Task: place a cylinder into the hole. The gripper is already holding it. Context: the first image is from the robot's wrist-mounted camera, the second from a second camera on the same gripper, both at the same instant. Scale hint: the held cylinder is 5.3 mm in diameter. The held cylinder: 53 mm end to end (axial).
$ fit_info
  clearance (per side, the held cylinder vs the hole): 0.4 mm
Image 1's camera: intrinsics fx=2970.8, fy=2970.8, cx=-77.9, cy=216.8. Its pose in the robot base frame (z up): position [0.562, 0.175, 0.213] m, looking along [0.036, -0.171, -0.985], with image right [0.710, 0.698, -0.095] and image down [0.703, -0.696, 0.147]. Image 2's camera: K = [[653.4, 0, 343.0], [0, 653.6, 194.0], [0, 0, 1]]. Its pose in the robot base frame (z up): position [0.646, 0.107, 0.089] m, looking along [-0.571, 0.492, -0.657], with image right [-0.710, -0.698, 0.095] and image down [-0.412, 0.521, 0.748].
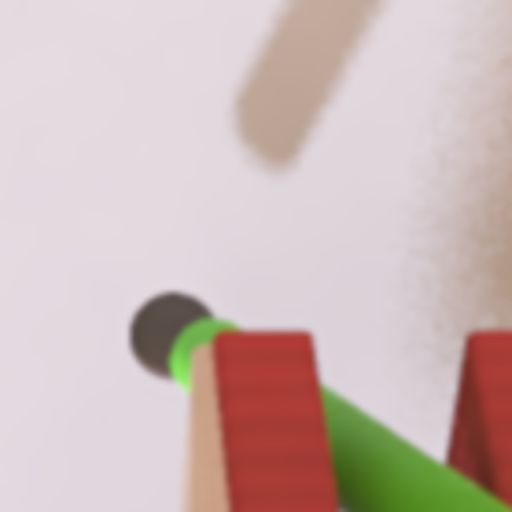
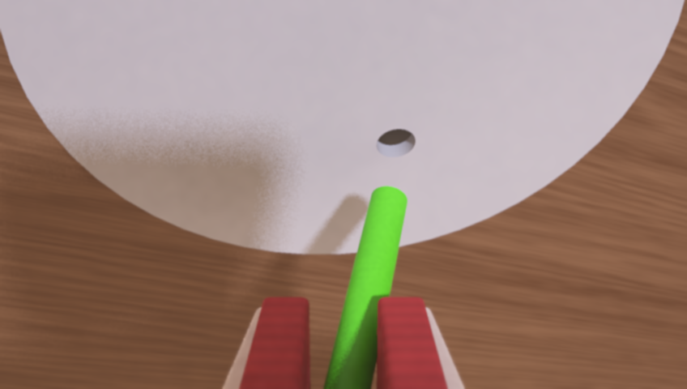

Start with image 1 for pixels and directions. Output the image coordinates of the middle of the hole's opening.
[173, 336]
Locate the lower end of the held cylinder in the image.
[212, 359]
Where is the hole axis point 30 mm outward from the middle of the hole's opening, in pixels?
[167, 434]
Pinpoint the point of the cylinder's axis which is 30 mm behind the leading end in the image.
[381, 482]
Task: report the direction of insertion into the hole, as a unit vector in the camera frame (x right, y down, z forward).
[0.10, -0.15, 0.98]
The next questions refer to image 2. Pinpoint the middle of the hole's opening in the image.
[396, 143]
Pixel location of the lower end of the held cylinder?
[389, 199]
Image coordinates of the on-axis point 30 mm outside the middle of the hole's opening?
[431, 312]
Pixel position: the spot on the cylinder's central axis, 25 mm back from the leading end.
[355, 351]
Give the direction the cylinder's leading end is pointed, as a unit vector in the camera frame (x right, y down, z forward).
[0.21, -0.72, 0.67]
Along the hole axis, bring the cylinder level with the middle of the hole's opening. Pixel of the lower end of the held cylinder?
[379, 147]
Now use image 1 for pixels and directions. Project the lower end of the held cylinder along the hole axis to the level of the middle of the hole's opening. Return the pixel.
[212, 328]
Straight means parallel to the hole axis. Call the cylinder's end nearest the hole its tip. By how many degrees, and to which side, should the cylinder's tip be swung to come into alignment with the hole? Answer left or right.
17 degrees, right
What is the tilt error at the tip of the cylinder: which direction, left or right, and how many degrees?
Left, 17°
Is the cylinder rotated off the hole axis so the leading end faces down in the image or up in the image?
up
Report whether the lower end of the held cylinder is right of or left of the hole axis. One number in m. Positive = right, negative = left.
0.0025
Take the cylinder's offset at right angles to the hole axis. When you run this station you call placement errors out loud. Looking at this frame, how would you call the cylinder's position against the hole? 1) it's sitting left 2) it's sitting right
2
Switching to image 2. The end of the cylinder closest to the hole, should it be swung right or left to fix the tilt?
It should be swung left.
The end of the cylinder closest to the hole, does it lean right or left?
It leans right.
